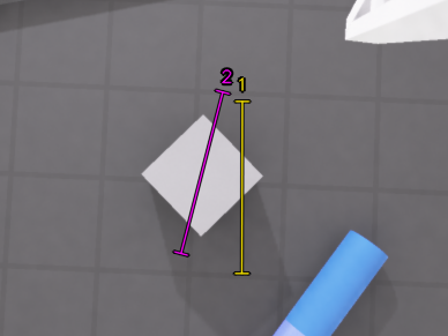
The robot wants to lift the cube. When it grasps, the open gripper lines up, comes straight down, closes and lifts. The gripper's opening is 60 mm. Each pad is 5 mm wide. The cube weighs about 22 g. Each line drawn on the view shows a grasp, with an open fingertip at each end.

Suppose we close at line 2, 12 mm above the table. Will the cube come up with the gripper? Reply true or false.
true
